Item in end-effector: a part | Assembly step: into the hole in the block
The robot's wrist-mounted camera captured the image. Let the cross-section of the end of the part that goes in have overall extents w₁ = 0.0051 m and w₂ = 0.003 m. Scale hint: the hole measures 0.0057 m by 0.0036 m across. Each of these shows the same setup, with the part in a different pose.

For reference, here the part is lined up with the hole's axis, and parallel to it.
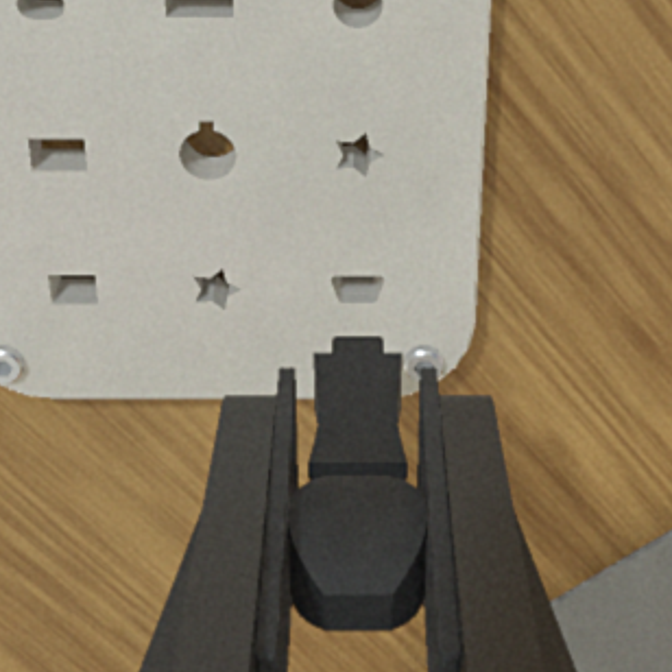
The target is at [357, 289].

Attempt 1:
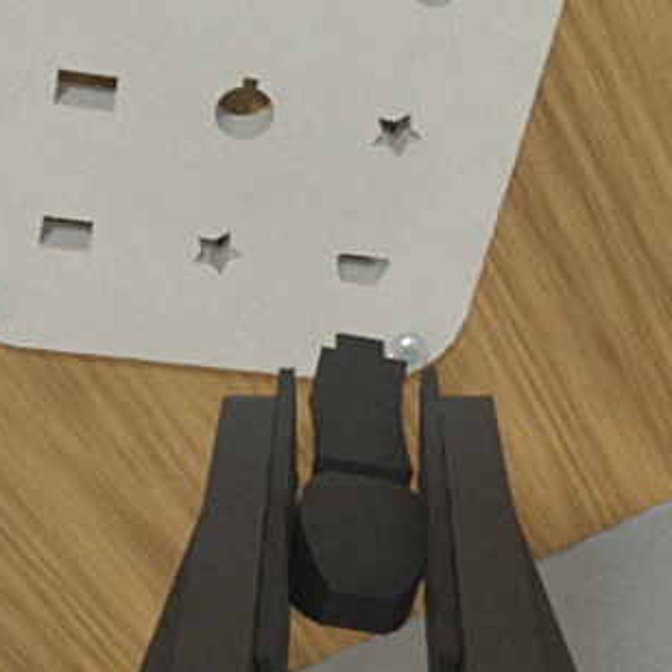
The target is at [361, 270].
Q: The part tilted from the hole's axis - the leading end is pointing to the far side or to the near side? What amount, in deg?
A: 2° to the far side
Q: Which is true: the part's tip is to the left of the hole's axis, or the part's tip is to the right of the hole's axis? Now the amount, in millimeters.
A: 1.7 mm left
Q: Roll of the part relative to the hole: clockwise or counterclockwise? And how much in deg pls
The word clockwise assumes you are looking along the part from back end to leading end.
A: 0°
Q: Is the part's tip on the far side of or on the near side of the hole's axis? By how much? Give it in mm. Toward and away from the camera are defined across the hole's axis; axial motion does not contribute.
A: 3.3 mm to the far side
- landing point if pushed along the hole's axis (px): [349, 298]
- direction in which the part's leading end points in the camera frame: [0.00, -0.44, 0.90]

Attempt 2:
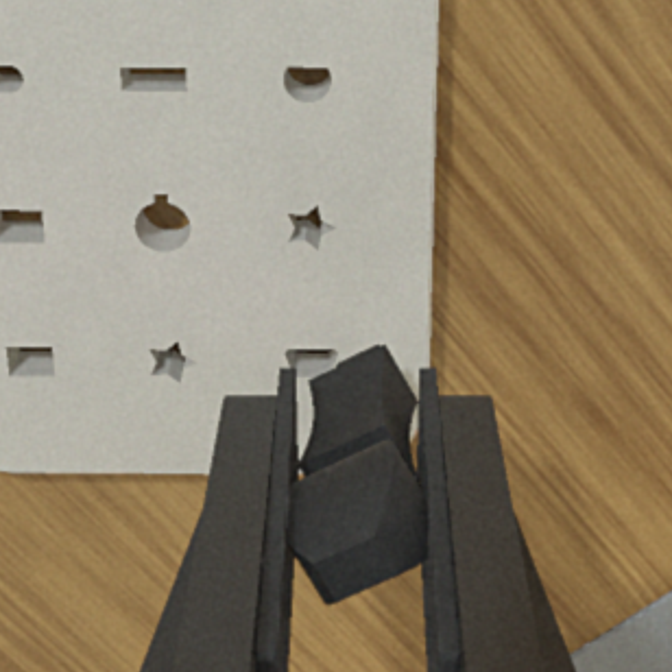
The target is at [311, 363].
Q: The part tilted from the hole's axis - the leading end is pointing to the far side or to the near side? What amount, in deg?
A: 6° to the far side
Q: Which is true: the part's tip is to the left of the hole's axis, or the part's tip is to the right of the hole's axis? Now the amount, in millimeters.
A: 5.5 mm right
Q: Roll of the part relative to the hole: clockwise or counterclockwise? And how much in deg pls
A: 28° counterclockwise
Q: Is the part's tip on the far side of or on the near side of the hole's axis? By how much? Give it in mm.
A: 5.5 mm to the near side
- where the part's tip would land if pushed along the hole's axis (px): [364, 321]
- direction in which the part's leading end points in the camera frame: [0.02, -0.27, 0.96]
